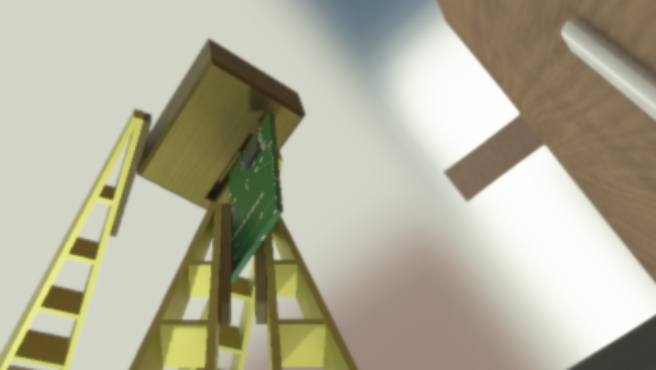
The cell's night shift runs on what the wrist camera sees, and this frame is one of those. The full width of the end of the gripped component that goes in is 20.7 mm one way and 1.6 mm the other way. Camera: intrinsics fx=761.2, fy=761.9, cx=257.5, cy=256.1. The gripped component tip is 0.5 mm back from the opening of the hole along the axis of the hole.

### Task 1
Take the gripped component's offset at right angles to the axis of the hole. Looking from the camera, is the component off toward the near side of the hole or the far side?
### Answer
Near side

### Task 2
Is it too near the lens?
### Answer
Yes

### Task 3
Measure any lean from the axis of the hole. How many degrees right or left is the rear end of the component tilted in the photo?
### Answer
4° left.

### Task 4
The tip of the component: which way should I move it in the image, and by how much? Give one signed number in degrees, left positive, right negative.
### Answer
4°

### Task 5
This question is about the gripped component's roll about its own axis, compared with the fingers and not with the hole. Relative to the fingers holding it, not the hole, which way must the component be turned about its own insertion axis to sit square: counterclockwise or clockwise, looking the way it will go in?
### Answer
Counterclockwise

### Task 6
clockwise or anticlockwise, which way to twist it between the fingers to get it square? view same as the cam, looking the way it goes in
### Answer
anticlockwise

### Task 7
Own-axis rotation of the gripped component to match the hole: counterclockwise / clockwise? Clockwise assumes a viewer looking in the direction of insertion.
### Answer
clockwise

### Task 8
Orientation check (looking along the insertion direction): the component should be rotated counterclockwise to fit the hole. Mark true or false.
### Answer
False

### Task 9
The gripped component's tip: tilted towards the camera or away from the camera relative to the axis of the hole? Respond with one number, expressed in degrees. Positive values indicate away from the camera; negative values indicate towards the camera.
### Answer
1

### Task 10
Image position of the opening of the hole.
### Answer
[232, 169]

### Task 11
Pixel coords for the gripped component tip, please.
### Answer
[251, 143]

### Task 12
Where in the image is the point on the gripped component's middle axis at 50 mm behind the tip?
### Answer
[254, 246]

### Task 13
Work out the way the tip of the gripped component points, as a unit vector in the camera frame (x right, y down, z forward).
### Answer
[-0.02, -0.56, 0.83]

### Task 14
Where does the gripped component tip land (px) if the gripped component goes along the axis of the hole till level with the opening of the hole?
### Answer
[251, 142]
